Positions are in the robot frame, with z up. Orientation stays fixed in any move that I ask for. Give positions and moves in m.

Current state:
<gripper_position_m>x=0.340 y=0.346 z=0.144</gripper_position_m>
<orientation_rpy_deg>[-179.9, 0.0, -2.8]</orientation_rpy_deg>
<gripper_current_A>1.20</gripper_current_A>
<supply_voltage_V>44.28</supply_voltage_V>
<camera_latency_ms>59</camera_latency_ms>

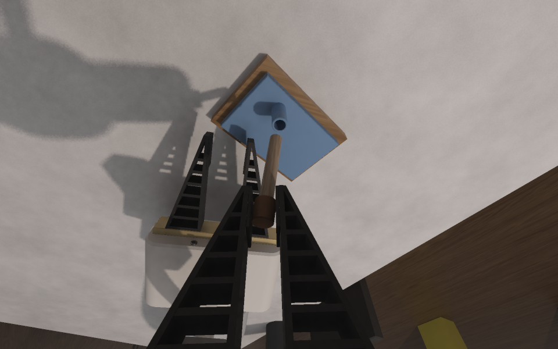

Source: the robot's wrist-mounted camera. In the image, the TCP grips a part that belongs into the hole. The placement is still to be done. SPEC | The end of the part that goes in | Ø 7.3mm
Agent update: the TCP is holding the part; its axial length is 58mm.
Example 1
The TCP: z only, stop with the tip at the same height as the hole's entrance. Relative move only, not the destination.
x=0.000 y=0.000 z=-0.024
